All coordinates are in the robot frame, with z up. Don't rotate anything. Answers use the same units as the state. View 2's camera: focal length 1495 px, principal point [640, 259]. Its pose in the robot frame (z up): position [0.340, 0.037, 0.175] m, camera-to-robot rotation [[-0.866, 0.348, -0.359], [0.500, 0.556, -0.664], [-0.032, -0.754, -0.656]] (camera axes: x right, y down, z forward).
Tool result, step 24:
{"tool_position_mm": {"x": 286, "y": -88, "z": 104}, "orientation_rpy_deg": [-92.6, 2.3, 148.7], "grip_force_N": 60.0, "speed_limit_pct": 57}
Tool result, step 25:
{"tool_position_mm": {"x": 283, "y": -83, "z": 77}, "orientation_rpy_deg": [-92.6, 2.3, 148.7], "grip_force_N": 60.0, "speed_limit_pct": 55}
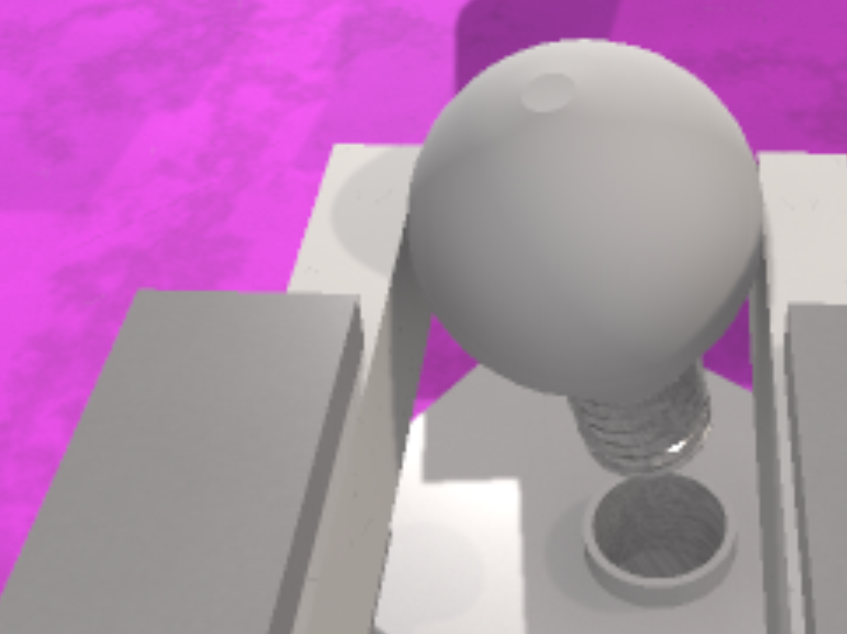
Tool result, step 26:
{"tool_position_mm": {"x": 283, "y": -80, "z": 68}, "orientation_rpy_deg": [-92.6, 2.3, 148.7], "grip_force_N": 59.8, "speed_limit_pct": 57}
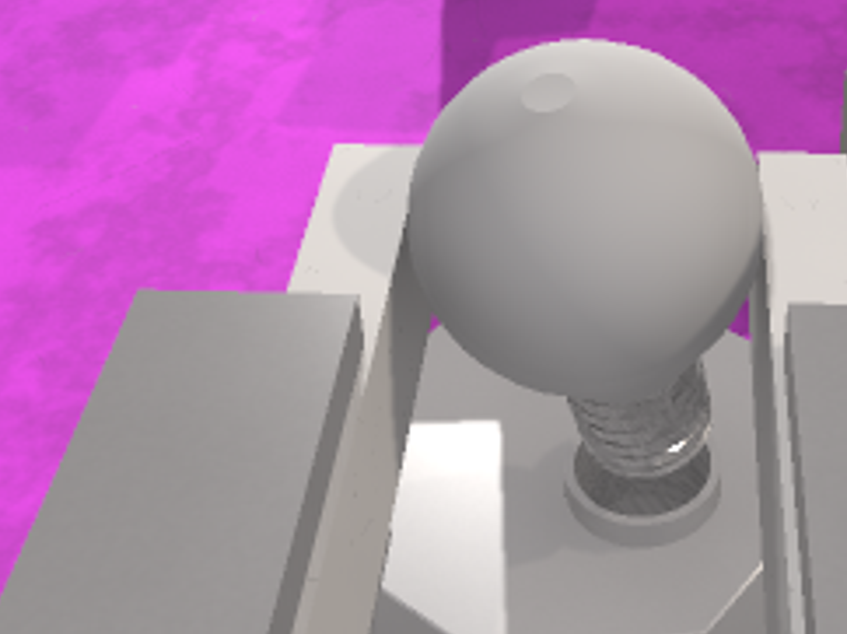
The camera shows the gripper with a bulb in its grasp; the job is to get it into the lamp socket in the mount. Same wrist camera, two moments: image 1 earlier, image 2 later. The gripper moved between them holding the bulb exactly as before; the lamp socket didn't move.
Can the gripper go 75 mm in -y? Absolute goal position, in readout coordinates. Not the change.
{"x": 283, "y": -155, "z": 68}
